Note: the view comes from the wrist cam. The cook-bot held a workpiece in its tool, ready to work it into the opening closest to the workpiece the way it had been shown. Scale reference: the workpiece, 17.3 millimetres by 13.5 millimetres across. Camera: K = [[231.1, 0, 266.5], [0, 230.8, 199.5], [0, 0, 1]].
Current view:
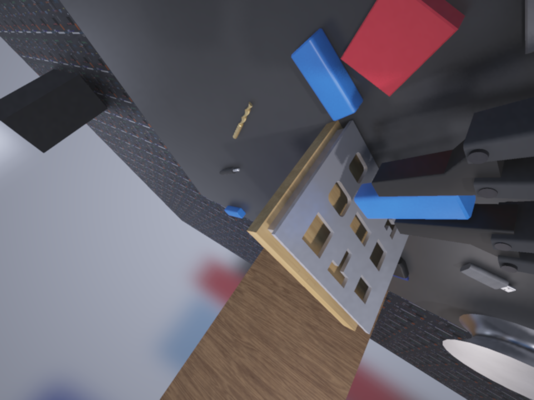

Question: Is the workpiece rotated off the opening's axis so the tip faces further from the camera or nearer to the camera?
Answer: further

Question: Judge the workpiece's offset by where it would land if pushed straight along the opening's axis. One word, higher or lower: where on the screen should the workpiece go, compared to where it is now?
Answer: higher

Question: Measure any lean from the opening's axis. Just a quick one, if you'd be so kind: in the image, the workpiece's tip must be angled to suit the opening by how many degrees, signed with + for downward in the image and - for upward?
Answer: -3°

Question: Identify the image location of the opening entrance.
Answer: (340, 199)

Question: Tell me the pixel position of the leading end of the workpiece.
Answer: (364, 201)

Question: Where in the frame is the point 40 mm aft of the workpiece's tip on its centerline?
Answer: (449, 195)

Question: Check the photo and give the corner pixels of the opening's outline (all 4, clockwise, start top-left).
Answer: (338, 178), (352, 200), (342, 219), (326, 197)

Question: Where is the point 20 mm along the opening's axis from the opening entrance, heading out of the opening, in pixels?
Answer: (371, 198)

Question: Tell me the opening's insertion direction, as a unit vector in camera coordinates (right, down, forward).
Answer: [-0.58, 0.00, 0.82]

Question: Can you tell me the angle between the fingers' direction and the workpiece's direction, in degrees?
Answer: 5°

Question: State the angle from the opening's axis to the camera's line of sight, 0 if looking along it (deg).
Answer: 53°

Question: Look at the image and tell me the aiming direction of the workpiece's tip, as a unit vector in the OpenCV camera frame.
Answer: [-0.52, 0.06, 0.85]

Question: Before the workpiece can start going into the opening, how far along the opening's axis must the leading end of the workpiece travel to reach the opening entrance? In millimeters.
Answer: 15 mm

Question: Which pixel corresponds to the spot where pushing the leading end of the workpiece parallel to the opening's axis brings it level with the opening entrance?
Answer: (341, 201)

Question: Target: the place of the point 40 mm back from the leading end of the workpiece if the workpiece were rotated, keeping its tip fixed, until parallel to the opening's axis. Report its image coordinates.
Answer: (451, 201)

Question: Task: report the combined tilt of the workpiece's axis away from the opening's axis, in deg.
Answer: 5°
